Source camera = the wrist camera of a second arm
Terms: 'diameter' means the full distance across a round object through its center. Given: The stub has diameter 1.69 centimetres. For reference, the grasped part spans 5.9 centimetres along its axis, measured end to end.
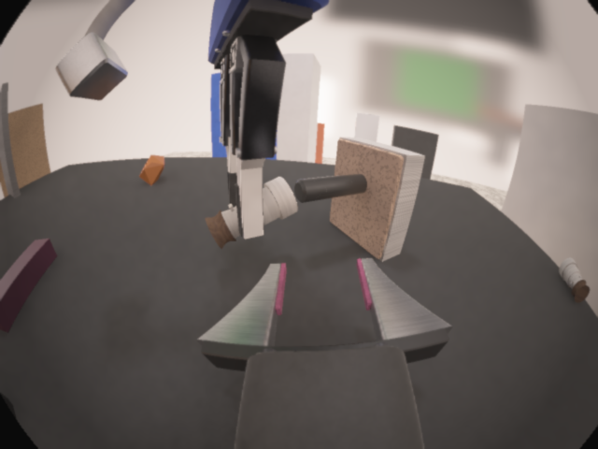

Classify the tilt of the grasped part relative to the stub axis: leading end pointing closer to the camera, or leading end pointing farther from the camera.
closer

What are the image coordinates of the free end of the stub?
[298, 191]

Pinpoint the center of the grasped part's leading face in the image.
[287, 194]

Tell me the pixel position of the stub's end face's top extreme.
[297, 182]

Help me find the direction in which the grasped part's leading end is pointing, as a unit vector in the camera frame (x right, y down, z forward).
[0.84, -0.47, 0.27]

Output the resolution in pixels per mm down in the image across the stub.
1.4

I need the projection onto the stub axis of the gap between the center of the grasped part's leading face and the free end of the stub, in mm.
6.1

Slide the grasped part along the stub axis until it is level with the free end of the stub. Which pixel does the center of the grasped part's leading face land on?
[295, 193]

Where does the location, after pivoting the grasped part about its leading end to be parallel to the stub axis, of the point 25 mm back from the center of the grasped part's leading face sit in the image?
[254, 199]
